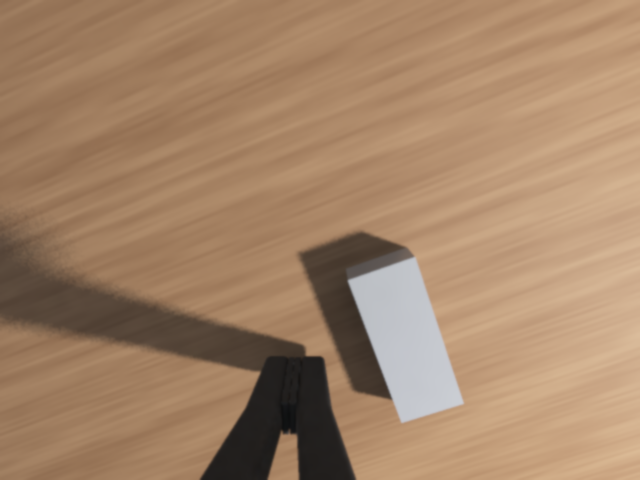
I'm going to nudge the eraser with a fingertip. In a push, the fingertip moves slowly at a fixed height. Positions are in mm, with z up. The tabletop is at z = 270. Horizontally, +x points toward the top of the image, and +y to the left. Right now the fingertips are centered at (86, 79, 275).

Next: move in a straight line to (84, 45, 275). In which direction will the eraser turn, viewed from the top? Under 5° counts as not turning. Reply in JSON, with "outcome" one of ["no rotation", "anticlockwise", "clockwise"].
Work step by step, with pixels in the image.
The push goes from (295, 370) to (403, 375).
In the image, it goes mostly right.
The center of mass is at (404, 335).
The push's line passes below the center of mass.
Pushing right, below the center of mass, turns it counterclockwise.
Answer: {"outcome": "anticlockwise"}
